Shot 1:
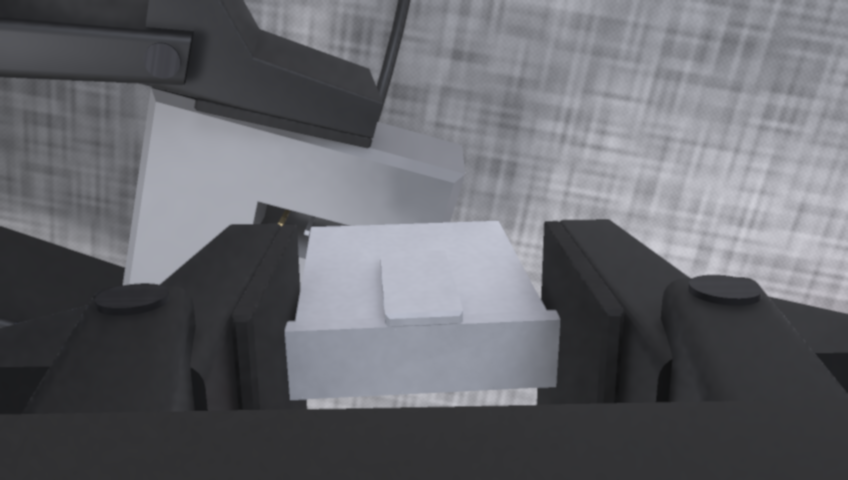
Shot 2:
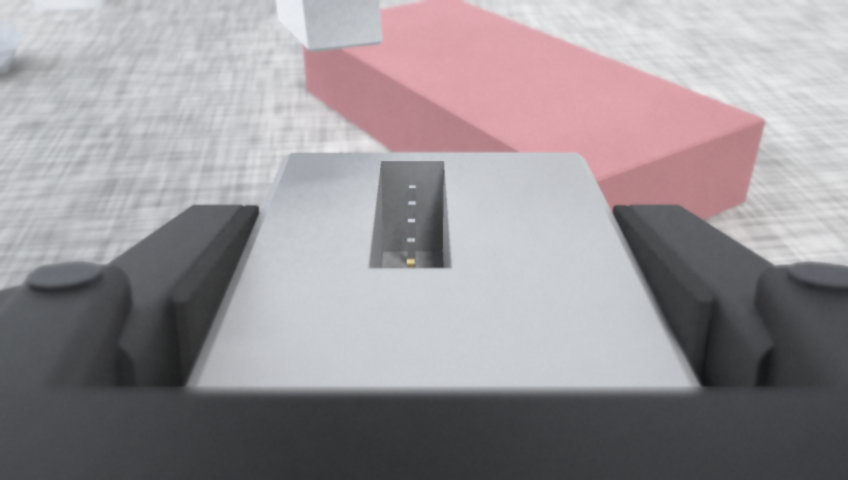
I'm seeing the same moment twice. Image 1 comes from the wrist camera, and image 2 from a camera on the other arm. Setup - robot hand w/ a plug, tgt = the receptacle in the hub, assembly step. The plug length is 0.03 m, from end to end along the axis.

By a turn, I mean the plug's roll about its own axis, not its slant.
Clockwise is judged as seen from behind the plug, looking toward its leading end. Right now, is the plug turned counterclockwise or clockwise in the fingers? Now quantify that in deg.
0 deg
